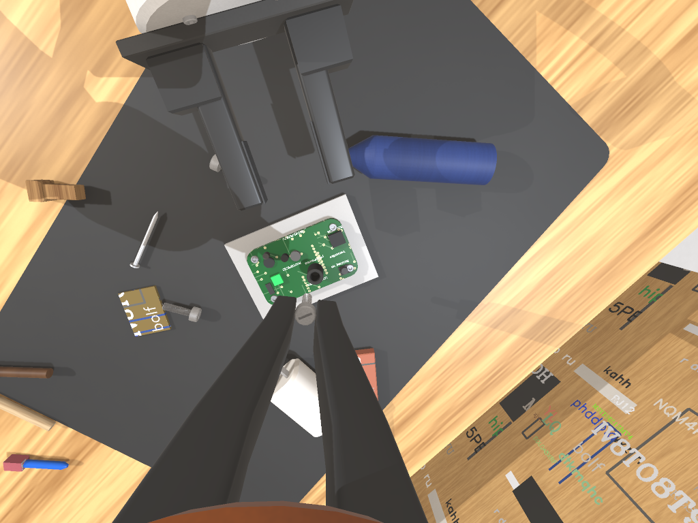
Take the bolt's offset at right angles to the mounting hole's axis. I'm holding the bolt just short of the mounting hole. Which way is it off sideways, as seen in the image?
Left.

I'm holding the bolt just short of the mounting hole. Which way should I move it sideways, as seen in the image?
Right.

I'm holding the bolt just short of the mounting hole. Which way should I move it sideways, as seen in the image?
Right.
